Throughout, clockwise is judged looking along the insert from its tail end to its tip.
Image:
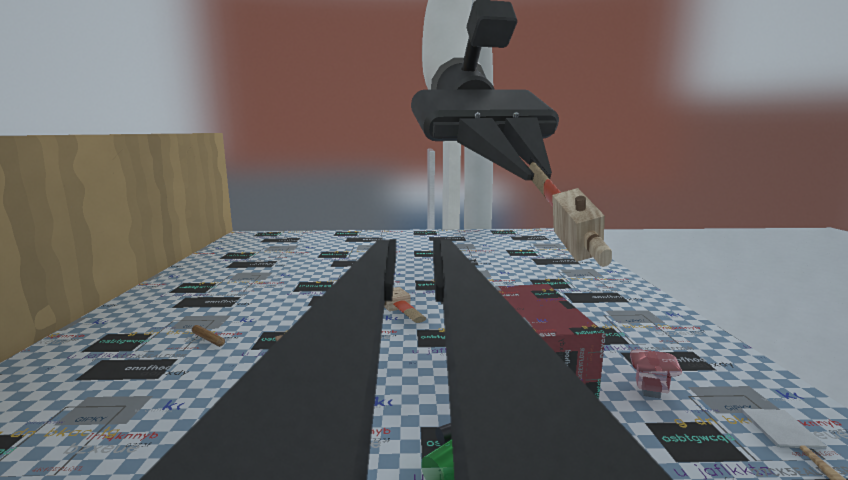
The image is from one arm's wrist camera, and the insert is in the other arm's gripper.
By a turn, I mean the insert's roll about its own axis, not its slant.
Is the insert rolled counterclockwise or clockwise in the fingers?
clockwise

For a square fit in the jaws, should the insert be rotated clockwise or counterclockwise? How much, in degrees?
counterclockwise, 15°
